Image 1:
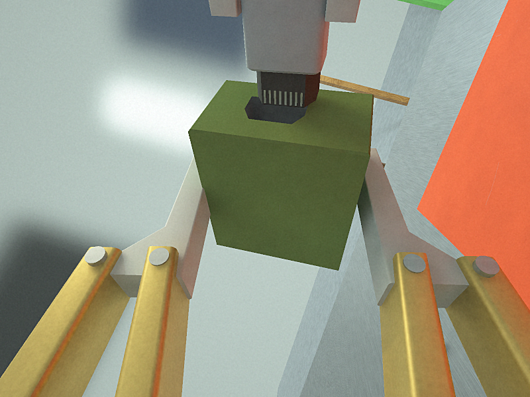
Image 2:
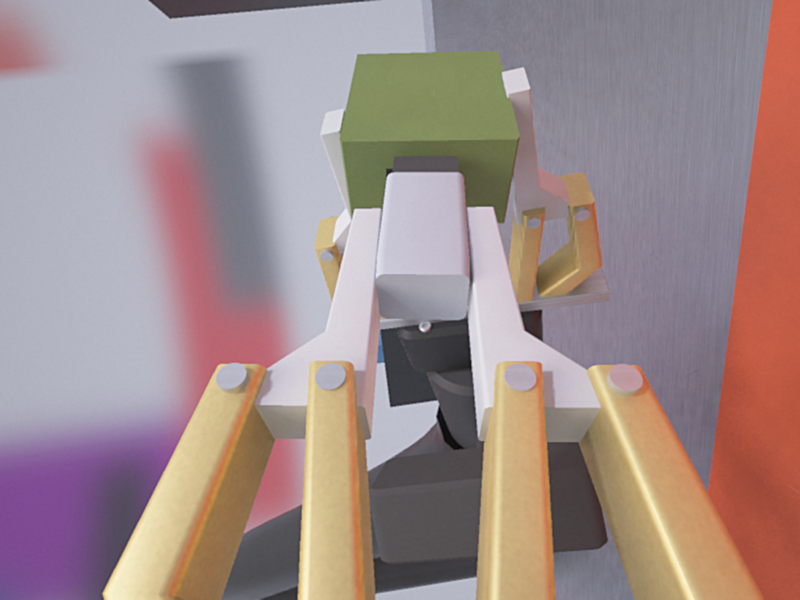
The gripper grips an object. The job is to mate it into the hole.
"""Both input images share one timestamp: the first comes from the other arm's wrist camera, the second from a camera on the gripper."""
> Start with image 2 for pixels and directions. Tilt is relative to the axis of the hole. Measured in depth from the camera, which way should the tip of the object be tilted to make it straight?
Toward the camera

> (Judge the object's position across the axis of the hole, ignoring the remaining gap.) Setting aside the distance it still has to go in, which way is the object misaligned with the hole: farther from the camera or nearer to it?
Nearer

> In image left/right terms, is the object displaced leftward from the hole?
No

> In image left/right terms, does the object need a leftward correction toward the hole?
Yes
